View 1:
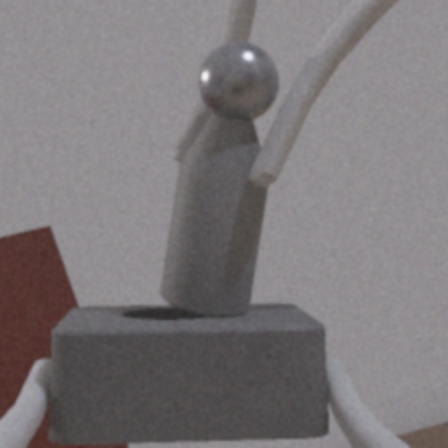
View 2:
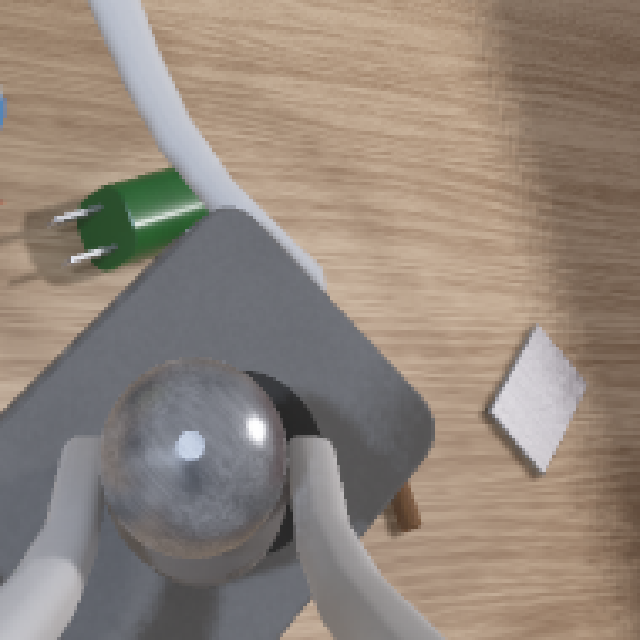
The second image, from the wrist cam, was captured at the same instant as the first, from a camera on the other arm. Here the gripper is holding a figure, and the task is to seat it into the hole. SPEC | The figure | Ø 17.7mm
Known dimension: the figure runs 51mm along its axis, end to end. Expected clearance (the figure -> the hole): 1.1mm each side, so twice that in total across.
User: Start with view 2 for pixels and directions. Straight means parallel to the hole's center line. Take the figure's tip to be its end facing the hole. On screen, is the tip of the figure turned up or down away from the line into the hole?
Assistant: down
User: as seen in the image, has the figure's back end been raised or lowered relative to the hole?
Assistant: it's been raised.
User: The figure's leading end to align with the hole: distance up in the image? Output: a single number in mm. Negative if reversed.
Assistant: +3.8
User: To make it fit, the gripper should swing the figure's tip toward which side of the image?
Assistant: Left
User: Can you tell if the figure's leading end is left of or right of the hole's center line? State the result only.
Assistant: left
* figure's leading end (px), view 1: (204, 300)
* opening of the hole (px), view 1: (172, 313)
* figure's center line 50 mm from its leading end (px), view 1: (244, 46)
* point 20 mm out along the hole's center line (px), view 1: (172, 208)
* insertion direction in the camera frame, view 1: [0.01, 0.98, -0.21]
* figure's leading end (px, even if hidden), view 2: (202, 497)
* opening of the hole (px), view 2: (240, 462)
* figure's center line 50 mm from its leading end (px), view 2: (191, 446)
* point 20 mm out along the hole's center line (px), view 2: (293, 451)
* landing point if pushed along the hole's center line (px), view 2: (197, 498)
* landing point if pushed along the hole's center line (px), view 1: (204, 313)
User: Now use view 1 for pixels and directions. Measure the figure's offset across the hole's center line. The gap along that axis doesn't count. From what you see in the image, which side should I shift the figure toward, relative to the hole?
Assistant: The left
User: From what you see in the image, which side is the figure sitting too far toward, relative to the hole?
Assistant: The right
